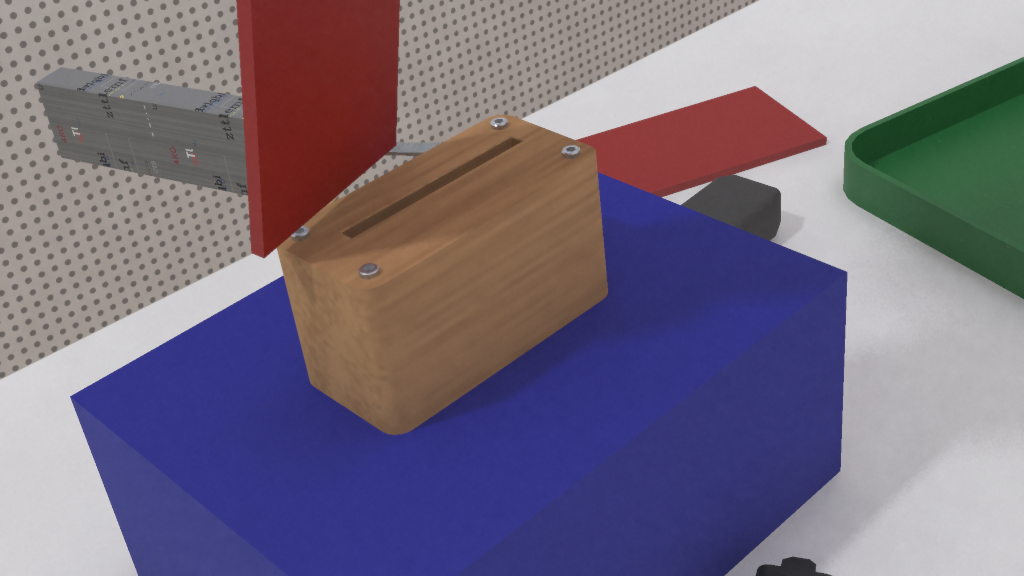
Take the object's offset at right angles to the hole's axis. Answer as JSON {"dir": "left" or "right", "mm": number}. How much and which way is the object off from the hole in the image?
{"dir": "left", "mm": 24}
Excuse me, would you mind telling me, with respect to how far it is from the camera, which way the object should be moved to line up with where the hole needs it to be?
Farther from the camera
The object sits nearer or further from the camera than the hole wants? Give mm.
Nearer, 3 mm.
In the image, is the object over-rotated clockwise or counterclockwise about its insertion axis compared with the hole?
counterclockwise
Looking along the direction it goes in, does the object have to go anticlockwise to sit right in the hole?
No
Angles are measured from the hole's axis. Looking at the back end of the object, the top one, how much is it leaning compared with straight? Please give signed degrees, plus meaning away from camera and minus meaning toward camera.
-7°
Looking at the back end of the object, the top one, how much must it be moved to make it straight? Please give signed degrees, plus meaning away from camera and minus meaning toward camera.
+7°
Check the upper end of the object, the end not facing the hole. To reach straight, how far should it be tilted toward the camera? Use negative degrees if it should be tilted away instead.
-7°
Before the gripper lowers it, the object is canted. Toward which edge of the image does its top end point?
Right
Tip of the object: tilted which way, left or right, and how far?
10° to the left
